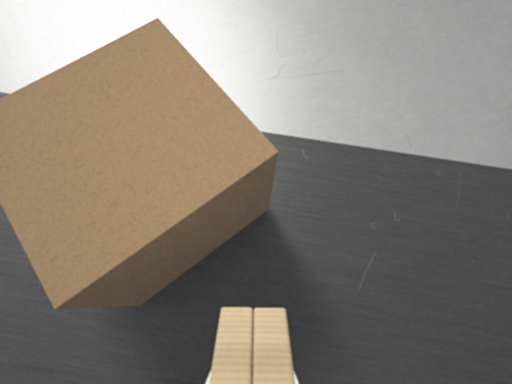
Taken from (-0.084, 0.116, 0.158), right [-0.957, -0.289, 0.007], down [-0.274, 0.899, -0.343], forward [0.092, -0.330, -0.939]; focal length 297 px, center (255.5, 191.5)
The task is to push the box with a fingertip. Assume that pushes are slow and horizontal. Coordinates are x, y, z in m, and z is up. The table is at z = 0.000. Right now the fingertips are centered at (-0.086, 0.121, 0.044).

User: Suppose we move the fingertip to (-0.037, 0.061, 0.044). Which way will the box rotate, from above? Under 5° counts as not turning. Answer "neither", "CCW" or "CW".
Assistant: CCW

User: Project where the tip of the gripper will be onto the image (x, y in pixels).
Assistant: (187, 137)

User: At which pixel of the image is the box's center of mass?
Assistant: (148, 174)
